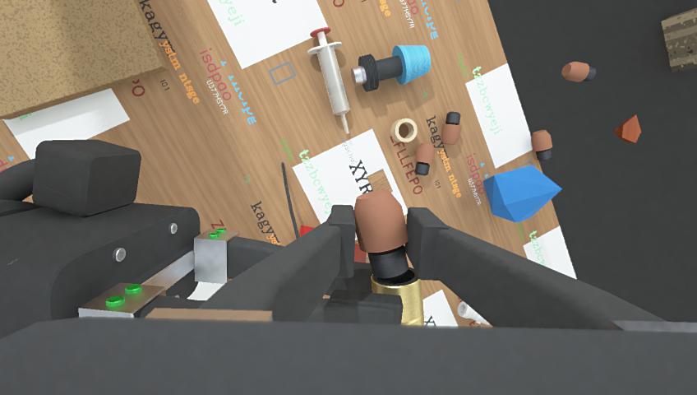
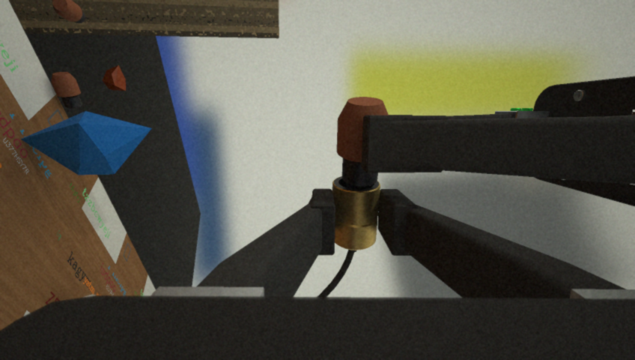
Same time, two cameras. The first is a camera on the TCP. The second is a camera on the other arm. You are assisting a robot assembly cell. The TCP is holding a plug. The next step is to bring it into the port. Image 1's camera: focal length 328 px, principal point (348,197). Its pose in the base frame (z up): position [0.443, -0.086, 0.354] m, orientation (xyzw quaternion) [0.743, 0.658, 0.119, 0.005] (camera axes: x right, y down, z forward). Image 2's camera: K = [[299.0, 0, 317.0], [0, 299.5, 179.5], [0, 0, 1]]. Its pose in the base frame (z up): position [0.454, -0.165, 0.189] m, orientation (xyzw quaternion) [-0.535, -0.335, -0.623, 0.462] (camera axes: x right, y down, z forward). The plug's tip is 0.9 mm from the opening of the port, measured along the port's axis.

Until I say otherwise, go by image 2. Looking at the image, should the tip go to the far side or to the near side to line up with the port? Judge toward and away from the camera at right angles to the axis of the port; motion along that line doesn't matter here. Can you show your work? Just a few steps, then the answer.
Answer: Image 2: tip at (359,182), port at (356,182)
Image 1: tip at (391,274), port at (395,275)
Let g be the gap along the axis, d the offset away from image 2's camera, and s the offset to the right in image 2
s ≈ 1.3 mm
In image 2 it looks 0.3 mm out along the axis: 0.93 g + 0.36 d = 0.3
In image 1 it looks -1.7 mm across the axis (right is positive): 1.0 d - 0.08 s = -1.7
Solving: g = 0.9 mm, d = -1.6 mm
=> Far side

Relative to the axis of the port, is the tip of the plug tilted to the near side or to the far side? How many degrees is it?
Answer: Far side, 8°

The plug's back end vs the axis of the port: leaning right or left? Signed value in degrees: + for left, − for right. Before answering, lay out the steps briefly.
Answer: Tip at (359,182)
30 mm back along its center line: (364,112)
If it were straight, that would be at (363,109)
The difference has a component of 1.4 px right
At about 2.65 px/mm, that's 1.4 / 2.65 = 0.5 mm
Its back end leans asin(0.5 / 30) = 1° that way, so its tip points left
=> -1
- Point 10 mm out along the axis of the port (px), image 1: (394,252)
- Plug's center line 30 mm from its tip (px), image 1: (375,204)
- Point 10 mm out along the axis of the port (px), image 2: (357,160)
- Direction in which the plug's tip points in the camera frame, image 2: [0.00, 0.88, 0.48]
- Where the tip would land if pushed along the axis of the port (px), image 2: (359,184)
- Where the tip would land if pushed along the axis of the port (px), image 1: (391,276)
